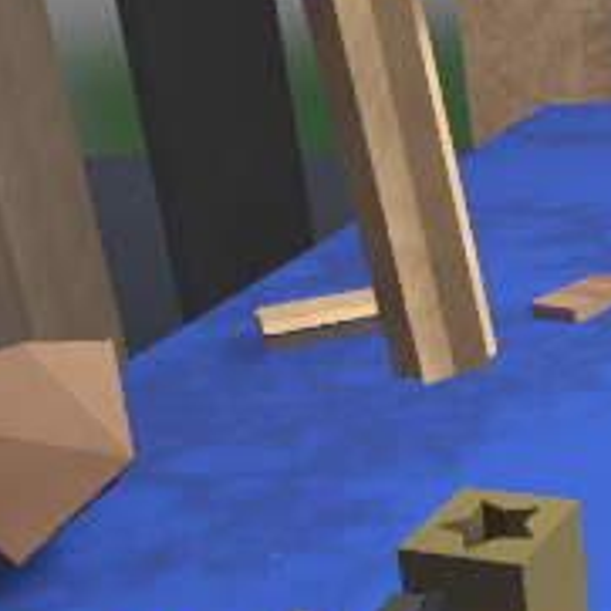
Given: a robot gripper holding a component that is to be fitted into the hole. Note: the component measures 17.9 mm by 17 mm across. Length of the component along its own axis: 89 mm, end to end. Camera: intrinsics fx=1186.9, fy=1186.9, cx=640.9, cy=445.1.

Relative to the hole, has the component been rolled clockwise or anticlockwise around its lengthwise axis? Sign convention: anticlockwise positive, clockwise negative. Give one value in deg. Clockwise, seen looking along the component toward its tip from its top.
4
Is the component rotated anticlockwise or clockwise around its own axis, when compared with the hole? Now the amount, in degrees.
anticlockwise, 4°
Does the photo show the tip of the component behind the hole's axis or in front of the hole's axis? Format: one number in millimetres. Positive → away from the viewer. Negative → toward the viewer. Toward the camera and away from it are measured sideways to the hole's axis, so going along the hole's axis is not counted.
-1.7
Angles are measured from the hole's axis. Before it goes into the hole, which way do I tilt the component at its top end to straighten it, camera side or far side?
Camera side
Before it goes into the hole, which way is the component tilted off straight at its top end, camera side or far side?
Far side
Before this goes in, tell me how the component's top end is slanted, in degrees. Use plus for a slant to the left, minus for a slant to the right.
+6°
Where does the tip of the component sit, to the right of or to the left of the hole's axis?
left
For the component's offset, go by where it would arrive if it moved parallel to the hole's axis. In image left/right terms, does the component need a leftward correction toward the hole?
No
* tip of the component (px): [449, 368]
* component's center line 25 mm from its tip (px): [415, 219]
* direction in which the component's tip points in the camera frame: [0.17, 0.93, 0.31]
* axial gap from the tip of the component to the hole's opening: 30.5 mm
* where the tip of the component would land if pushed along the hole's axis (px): [469, 530]
